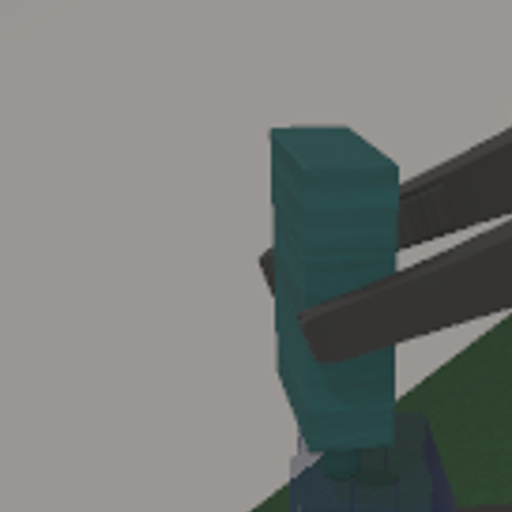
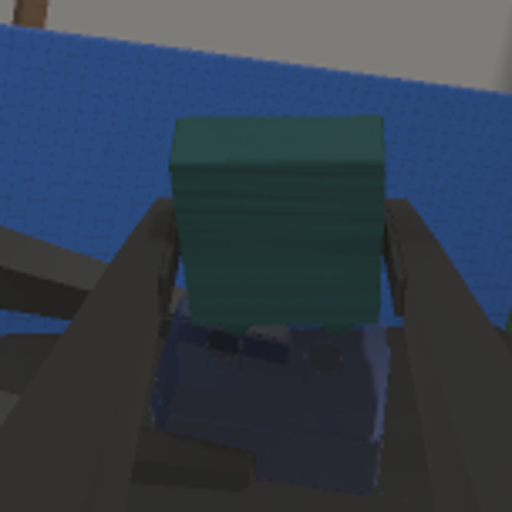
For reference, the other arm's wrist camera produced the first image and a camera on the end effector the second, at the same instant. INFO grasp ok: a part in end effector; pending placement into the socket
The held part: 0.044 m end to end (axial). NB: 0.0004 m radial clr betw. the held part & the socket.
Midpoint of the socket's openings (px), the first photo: [368, 455]
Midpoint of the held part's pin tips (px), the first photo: [330, 448]
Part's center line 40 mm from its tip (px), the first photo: [328, 173]
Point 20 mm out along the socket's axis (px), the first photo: [369, 323]
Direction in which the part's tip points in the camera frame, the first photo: [-0.01, 0.90, 0.44]
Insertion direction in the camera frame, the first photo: [0.00, 0.92, 0.40]
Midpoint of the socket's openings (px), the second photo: [273, 349]
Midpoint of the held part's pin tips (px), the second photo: [287, 324]
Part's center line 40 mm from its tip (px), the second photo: [278, 156]
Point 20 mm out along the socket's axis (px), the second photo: [274, 272]
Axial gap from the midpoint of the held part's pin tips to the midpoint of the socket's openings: 0.6 mm
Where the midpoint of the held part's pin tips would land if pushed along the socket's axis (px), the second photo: [286, 326]
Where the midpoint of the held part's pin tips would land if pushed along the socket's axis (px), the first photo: [330, 452]
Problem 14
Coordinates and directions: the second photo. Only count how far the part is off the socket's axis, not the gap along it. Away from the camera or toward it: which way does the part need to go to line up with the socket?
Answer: toward
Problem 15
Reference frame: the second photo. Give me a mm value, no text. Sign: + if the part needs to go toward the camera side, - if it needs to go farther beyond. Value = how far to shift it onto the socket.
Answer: 5.3
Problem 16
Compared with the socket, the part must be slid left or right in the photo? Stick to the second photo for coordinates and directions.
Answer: Left
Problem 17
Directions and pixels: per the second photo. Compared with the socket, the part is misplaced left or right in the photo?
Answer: Right
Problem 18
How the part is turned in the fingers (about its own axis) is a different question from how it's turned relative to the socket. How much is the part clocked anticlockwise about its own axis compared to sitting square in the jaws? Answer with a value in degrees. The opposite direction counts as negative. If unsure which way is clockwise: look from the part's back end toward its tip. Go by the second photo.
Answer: -1
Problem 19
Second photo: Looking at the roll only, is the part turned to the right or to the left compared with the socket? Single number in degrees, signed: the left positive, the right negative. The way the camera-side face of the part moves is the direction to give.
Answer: -8
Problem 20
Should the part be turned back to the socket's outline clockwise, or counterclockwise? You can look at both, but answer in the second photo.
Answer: clockwise
